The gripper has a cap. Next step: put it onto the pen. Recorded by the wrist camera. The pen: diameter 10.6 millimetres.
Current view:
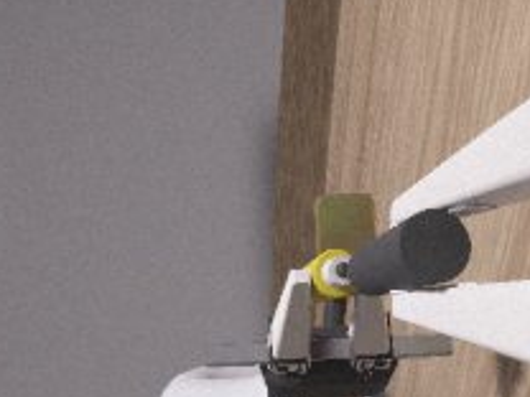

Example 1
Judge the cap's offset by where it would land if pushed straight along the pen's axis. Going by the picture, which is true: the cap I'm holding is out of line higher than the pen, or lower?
lower
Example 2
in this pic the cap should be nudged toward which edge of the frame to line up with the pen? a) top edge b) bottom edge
a
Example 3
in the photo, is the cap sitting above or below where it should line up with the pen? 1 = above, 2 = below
2
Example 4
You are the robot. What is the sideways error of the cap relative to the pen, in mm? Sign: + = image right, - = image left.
+4 mm
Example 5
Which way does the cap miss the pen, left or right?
right
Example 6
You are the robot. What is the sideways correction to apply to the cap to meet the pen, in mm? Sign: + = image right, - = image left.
-4 mm
